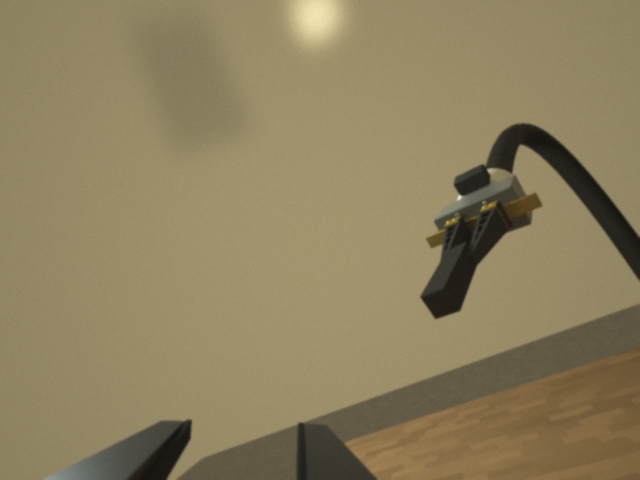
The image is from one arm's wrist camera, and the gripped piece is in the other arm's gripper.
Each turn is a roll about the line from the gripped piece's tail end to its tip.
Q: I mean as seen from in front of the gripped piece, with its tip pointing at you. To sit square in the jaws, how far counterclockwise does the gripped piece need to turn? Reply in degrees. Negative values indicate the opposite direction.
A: -6
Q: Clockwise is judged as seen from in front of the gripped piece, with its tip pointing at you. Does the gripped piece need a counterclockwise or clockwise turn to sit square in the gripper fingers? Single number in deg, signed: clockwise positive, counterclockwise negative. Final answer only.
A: 6
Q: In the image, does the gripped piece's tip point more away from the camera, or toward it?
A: toward
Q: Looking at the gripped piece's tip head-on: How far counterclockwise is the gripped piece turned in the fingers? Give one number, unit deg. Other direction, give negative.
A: 6
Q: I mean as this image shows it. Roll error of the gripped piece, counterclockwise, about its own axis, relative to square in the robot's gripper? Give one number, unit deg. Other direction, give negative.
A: 6
